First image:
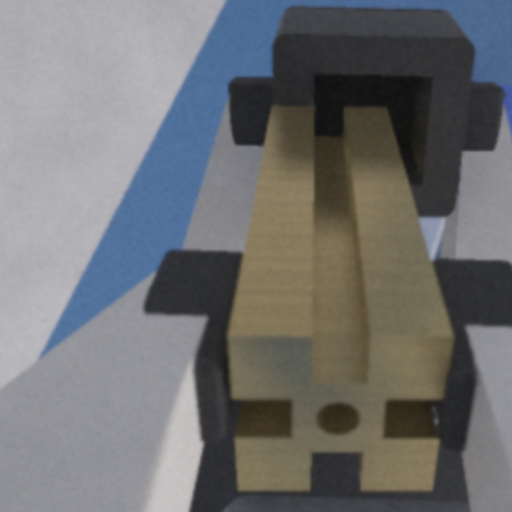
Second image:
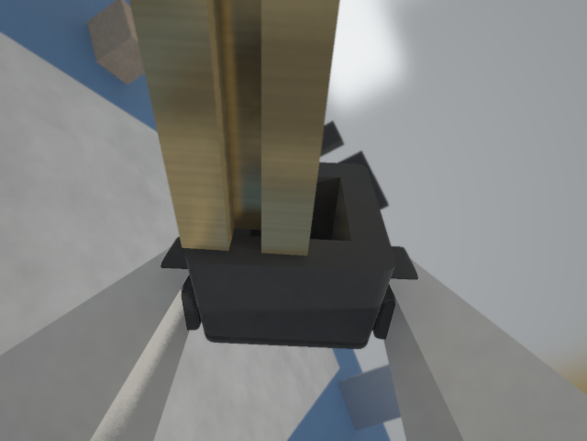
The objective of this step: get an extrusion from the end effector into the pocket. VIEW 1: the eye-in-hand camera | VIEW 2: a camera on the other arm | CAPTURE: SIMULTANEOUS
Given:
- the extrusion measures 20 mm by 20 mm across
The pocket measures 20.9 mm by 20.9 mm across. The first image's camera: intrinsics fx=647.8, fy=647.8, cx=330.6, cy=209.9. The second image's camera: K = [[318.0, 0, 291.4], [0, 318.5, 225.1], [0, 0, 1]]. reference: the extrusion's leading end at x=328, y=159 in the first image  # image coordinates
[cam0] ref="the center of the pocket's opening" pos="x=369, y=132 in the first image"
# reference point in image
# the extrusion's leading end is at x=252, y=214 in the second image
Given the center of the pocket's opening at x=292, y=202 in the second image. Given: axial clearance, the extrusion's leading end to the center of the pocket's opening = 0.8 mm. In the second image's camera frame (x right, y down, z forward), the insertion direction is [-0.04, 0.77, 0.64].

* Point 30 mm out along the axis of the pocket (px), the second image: x=300, y=25

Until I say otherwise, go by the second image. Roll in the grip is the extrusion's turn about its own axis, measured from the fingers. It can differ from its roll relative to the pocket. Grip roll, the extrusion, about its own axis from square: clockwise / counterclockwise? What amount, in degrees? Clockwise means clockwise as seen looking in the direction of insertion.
0 degrees

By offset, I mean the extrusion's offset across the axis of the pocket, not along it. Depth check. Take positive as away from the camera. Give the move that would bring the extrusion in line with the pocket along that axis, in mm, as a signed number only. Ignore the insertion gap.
+4.6

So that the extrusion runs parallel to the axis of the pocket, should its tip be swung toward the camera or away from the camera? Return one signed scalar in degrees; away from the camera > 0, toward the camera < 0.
1
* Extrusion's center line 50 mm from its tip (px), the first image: x=334, y=333

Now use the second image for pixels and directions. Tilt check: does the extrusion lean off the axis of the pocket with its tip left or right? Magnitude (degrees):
Left, 1 degree
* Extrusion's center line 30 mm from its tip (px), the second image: x=248, y=21
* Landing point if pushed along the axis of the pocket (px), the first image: x=328, y=157
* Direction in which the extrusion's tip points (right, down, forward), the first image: [-0.02, -0.46, 0.89]
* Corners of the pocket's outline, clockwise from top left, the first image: x=311, y=73, x=433, y=76, x=422, y=185, x=310, y=183

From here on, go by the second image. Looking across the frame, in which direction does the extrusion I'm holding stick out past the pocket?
To the left.

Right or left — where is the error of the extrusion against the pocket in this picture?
Left
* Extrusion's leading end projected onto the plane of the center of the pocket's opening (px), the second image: x=252, y=217
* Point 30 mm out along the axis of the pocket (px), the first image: x=379, y=212

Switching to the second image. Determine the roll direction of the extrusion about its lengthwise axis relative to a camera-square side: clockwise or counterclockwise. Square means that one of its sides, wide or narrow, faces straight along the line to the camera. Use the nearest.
Clockwise

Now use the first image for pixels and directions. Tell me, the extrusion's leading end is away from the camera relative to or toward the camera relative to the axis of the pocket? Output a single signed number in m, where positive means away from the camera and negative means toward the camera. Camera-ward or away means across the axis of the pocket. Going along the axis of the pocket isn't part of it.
0.0046

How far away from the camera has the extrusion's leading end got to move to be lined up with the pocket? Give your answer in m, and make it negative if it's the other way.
-0.0046
